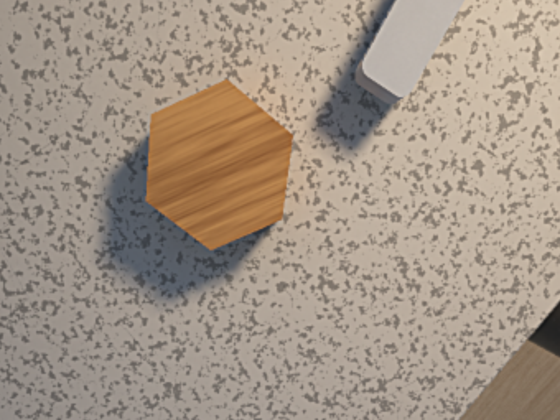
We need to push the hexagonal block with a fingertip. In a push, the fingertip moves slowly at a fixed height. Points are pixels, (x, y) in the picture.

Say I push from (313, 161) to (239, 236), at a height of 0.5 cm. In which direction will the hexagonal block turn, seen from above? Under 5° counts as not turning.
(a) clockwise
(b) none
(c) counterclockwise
a
